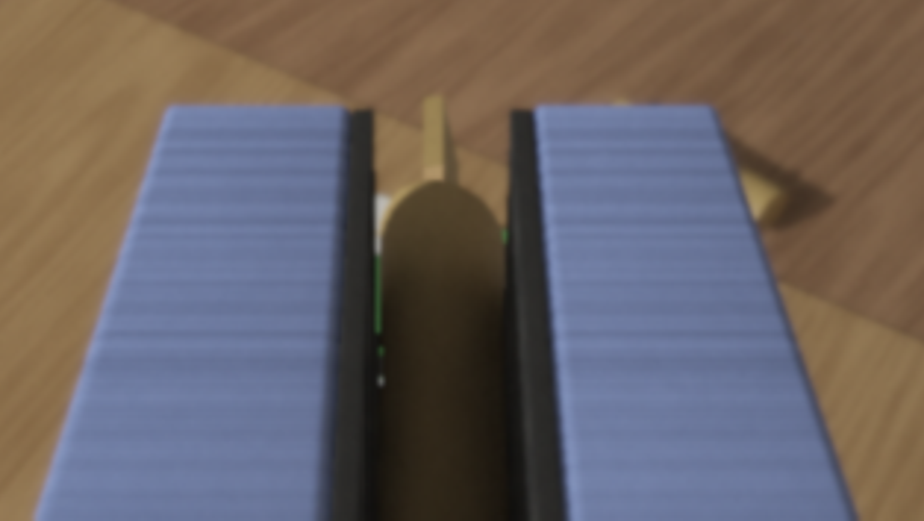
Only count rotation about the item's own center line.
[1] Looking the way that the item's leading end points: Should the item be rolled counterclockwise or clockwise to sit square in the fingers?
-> clockwise
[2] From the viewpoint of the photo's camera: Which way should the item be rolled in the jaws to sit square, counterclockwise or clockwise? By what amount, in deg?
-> clockwise, 11 deg
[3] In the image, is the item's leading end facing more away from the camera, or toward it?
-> away
